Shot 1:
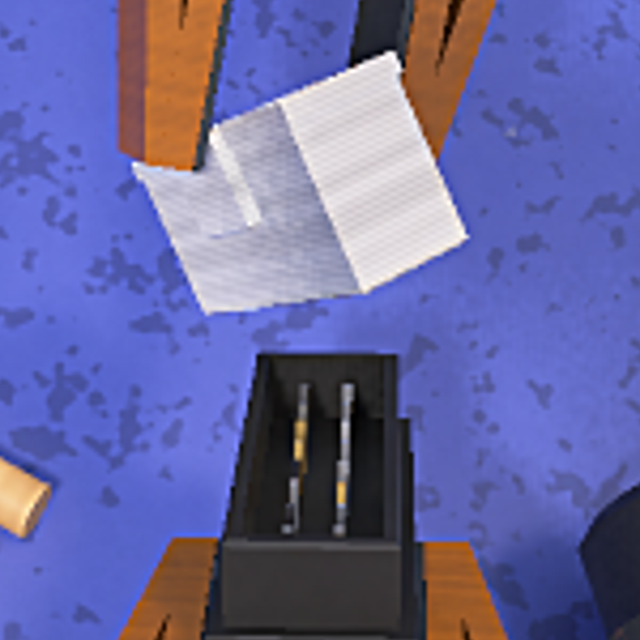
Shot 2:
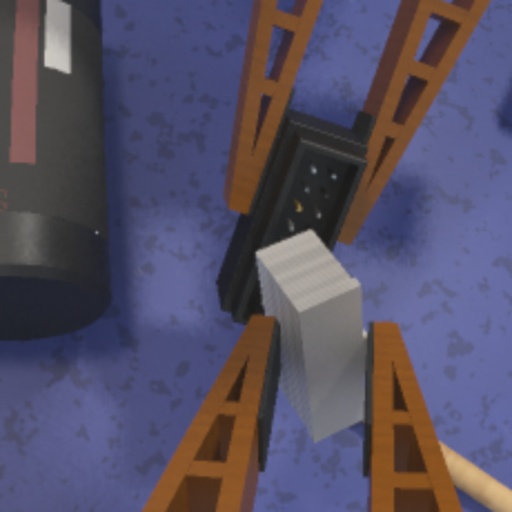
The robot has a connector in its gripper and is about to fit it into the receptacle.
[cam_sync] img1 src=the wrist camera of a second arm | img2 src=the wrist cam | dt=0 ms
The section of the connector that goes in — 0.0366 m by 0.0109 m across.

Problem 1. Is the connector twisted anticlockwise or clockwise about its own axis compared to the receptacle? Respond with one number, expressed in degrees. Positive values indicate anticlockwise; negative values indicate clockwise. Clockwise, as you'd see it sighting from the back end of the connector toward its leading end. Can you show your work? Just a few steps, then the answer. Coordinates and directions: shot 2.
Across its leading end, its midline runs from [265, 321] to [316, 298]
Matched to the receptacle, that would run from [268, 309] to [314, 310]
So it's rolled about 32° anticlockwise
Final answer: 32

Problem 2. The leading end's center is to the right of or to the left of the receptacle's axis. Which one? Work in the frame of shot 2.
left

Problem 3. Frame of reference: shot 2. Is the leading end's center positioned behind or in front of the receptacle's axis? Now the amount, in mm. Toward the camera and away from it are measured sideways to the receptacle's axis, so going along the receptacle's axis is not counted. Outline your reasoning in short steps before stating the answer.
Shot 2: leading end at [291, 309], receptacle at [299, 244]
Shot 1: leading end at [324, 281], receptacle at [320, 435]
Let g be the gap along the axis, d the offset away from shot 2's camera, and s the offset to the right in shot 2
s ≈ -6.1 mm
In shot 2 it looks 10.7 mm out along the axis: 0.38 g + 0.92 d + 0.04 s = 10.7
In shot 1 it looks 14.2 mm out along the axis: 0.9 g + 0.34 d - 0.26 s = 14.2
Solving: g = 11.3 mm, d = 7.2 mm
Final answer: 7.2 mm behind

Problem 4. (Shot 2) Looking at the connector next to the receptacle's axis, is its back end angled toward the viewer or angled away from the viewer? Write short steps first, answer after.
Leading end at [291, 309]
10 mm back along its center line: [316, 344]
If it were straight, that would be at [299, 333]
The difference has a component of 19.9 px away from the viewer
At about 4.88 px/mm, that's 19.9 / 4.88 = 4.1 mm
Its back end leans asin(4.1 / 10) = 24° that way, so its leading end points toward the viewer
Final answer: away

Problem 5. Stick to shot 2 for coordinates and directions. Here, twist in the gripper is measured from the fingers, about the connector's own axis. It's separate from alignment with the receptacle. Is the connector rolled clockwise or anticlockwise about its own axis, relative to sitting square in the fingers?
anticlockwise

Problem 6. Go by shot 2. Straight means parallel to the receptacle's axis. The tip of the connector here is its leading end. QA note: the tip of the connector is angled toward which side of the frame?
Left
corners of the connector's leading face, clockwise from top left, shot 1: [205, 316], [294, 271], [468, 240], [364, 295]
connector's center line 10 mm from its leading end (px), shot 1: [280, 182]
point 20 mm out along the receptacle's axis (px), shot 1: [321, 222]
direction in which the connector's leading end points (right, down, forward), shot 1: [0.40, 0.90, 0.14]
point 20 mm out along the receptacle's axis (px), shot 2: [317, 283]
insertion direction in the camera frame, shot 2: [-0.18, -0.33, 0.93]
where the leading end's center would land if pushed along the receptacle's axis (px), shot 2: [283, 286]
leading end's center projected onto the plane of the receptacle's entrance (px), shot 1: [324, 393]

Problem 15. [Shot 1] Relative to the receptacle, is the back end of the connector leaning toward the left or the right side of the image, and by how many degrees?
Toward the left side, 24 degrees

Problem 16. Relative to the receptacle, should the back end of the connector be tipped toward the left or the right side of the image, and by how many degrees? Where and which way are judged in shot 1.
Toward the right side, 24 degrees

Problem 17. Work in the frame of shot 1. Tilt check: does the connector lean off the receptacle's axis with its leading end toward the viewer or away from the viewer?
toward

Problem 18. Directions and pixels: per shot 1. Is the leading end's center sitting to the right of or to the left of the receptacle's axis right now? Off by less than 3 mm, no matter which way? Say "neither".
neither
